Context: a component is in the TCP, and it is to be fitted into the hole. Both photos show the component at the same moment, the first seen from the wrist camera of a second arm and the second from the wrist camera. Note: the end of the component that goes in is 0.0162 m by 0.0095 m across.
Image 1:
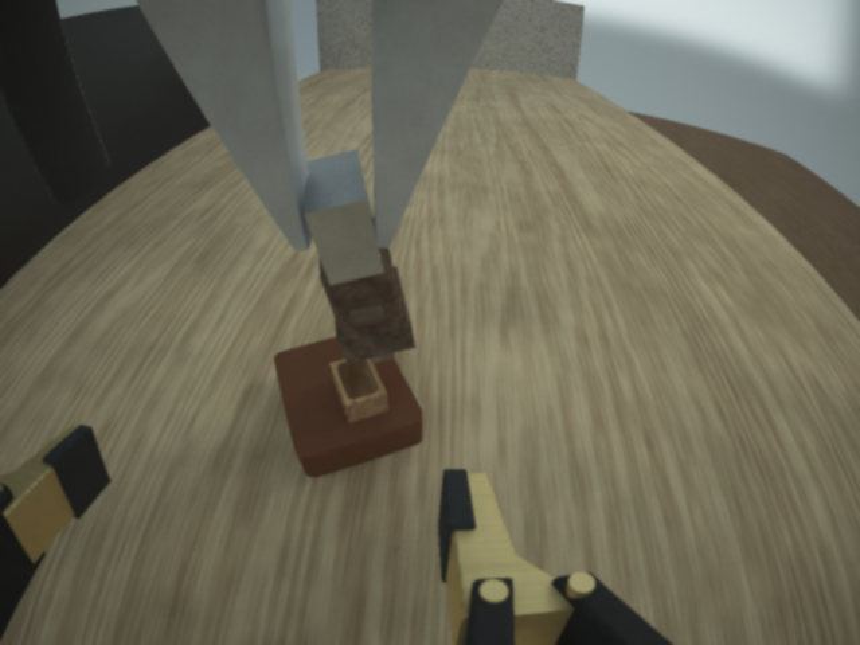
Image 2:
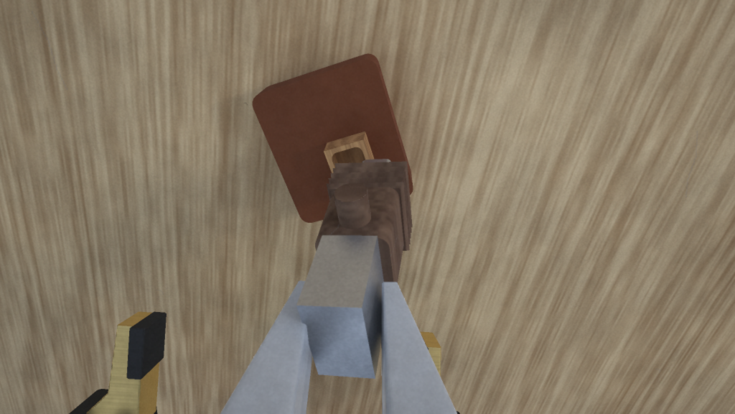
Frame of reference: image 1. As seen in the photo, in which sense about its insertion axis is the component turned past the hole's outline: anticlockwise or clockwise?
clockwise
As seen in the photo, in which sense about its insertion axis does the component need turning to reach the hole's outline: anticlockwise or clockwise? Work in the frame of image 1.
anticlockwise
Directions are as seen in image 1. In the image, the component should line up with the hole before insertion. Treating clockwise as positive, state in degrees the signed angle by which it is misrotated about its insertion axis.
+11.7°
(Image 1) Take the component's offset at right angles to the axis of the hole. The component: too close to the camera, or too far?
Too far
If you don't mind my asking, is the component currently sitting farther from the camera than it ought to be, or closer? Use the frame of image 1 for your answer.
farther
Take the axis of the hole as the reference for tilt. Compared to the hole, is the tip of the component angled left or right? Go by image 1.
Right.
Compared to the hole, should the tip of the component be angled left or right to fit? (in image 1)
Left.
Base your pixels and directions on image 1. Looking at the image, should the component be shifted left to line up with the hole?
Yes
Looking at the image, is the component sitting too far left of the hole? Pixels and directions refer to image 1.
No
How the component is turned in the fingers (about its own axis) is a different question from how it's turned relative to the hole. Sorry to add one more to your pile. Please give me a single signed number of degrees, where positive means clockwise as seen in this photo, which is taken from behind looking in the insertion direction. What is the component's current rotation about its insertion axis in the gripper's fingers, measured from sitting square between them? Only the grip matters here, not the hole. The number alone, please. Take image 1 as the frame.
-7.6
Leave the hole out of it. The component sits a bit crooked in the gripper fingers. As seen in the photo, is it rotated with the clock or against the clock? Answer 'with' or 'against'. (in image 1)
against
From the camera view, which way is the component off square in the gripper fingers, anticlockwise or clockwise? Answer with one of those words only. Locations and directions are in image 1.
anticlockwise
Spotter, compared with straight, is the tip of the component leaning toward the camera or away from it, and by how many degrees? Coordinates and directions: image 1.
Away from the camera, 9.7°
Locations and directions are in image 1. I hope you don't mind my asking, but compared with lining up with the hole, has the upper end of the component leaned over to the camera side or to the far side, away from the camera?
Camera side
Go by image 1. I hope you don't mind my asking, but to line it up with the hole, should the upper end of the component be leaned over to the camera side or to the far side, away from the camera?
Far side
